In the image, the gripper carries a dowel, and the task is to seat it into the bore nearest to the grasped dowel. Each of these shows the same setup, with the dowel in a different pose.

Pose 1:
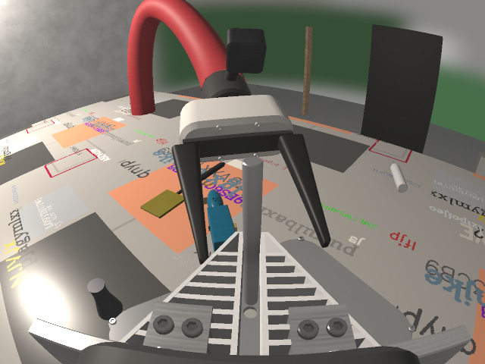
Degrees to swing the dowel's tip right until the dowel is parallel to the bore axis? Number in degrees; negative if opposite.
0
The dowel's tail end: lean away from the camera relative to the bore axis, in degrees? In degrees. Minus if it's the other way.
0
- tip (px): (250, 299)
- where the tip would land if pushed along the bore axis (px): (250, 312)

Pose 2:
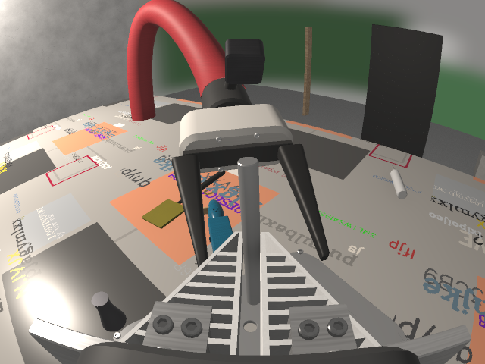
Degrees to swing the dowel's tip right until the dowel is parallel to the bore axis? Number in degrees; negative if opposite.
-2
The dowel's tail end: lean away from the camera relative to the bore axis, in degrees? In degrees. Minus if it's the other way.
0
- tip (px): (253, 300)
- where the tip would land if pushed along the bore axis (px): (253, 320)

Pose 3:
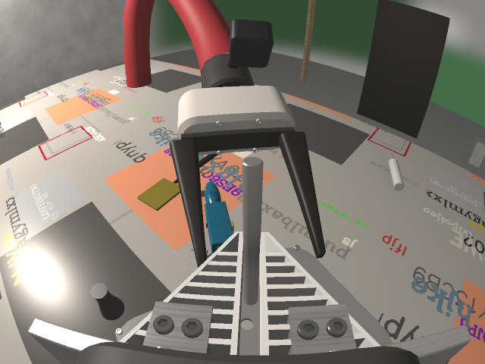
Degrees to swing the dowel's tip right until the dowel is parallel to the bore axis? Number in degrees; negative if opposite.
-4
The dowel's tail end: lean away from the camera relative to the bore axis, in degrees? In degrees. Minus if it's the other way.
8
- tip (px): (250, 299)
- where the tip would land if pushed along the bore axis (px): (248, 320)

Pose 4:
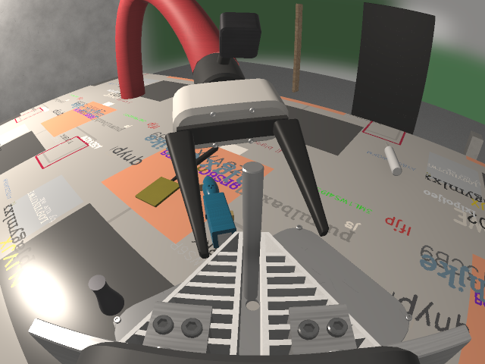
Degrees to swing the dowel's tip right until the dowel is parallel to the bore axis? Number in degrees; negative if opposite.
0
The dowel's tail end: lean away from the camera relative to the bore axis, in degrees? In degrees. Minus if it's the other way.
0
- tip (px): (250, 295)
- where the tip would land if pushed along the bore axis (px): (250, 305)
